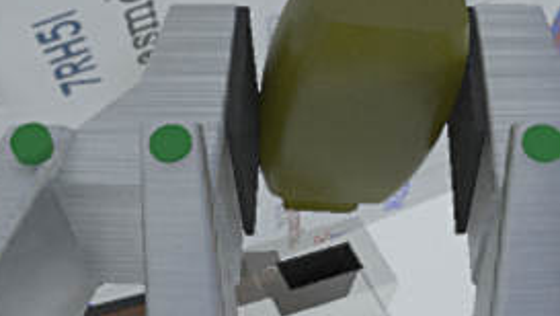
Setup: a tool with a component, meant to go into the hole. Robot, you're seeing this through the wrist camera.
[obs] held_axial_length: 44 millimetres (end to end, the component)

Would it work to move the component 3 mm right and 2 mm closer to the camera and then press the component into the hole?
Not yet. Swing the component's tail end 7° farther from the camera, pivoting on its tip. Turn it 23° counterclockwise, as seen from its tail end. Then make that move, and push it straight in.

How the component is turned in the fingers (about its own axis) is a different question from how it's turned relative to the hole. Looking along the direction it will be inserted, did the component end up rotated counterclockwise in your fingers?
Yes

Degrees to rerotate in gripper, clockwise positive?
+4°

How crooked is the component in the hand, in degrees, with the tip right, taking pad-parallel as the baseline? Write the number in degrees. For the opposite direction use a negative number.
-12
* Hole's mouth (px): (320, 265)
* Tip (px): (317, 203)
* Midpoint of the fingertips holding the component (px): (355, 66)
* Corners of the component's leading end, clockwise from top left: (285, 192), (348, 196), (349, 213), (285, 210)
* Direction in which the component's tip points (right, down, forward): [-0.20, 0.64, 0.74]
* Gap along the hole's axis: 11 mm
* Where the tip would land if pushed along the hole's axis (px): (302, 246)
